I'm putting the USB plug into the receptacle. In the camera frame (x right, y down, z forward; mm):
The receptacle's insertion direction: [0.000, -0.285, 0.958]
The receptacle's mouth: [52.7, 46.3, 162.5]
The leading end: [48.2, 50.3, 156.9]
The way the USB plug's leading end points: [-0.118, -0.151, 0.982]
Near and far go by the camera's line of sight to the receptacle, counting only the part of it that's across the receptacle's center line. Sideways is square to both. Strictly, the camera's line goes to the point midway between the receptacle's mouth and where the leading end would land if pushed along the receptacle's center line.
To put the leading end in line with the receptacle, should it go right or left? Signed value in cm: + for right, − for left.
0.50
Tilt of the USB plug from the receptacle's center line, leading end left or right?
Left
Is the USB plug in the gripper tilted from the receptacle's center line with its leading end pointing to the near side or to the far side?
Far side
